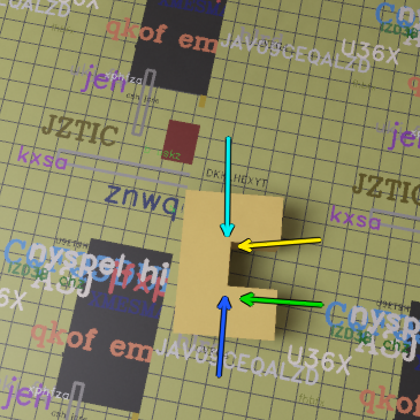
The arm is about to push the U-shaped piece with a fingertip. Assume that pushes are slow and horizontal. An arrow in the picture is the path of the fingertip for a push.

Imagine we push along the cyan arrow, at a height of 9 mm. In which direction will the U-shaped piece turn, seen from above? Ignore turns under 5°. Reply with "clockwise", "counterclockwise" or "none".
none

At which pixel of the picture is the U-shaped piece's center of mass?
[224, 266]

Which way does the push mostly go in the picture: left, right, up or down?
down

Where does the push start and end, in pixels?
From [228, 138] to [227, 234]
